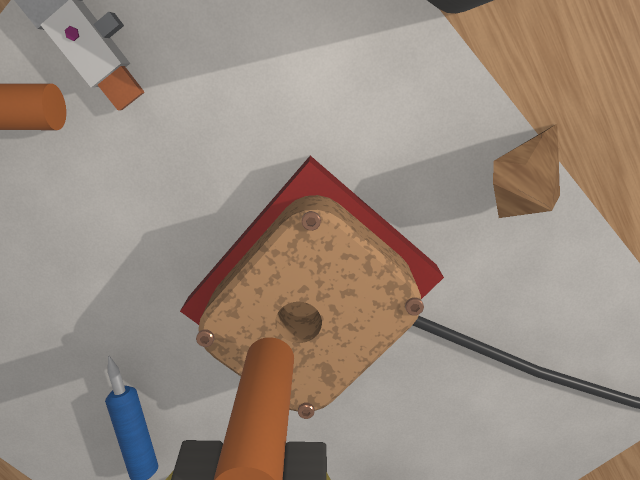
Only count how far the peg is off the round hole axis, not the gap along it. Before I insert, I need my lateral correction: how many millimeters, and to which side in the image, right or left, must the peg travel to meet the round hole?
7 mm, right
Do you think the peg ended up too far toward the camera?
No
